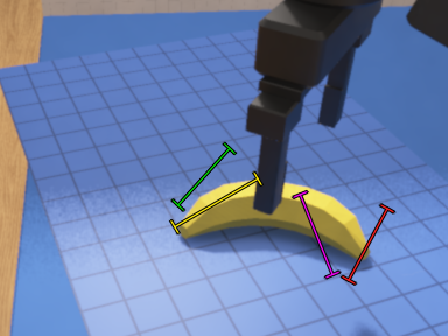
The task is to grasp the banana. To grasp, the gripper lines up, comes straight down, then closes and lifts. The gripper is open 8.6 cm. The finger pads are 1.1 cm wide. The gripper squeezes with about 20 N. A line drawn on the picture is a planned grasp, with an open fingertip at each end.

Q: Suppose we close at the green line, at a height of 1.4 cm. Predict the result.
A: The fingers miss it, and close on air.
